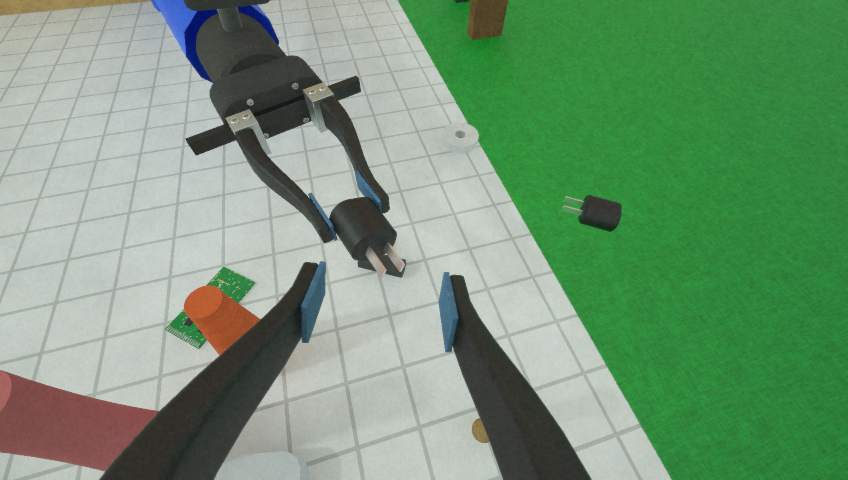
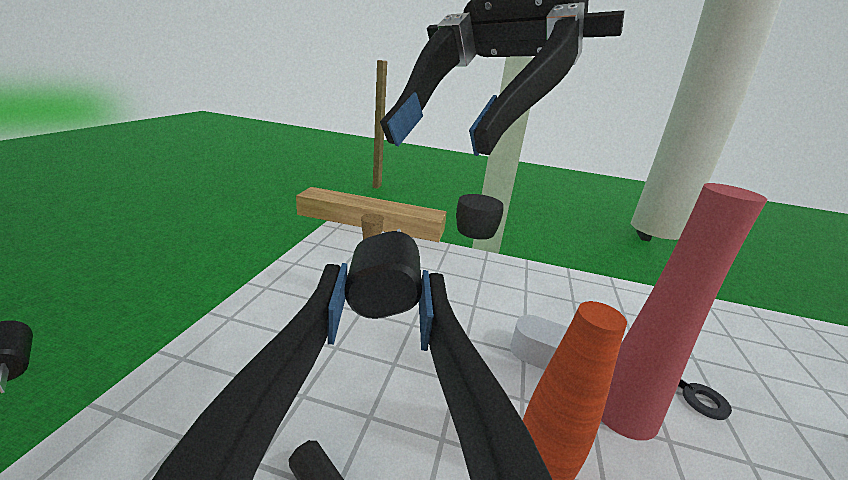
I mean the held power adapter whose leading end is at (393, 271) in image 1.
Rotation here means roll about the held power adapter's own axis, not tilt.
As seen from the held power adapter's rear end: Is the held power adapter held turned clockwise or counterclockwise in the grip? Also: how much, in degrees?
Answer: counterclockwise, 23.5°
